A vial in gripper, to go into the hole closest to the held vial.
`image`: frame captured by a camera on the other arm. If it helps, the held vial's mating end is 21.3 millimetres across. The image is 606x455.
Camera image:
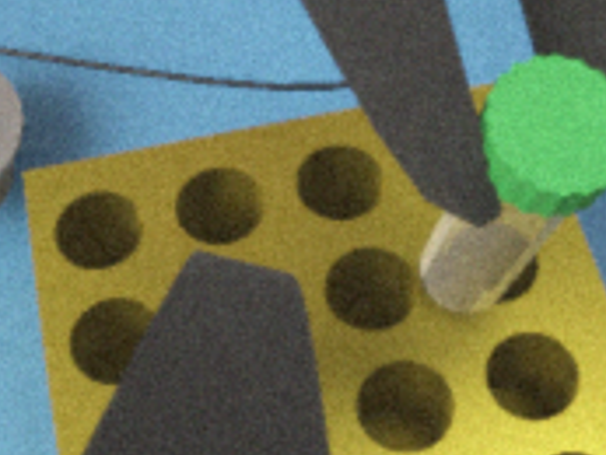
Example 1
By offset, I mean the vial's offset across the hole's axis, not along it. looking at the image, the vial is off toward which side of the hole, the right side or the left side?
the left side

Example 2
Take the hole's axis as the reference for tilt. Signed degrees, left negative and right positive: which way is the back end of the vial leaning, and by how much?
+7°

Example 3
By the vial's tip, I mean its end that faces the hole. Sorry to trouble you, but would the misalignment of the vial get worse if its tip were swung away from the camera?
Yes

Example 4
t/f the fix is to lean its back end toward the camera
false

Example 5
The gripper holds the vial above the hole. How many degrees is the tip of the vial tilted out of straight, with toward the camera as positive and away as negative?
-8°

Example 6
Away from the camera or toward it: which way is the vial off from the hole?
toward
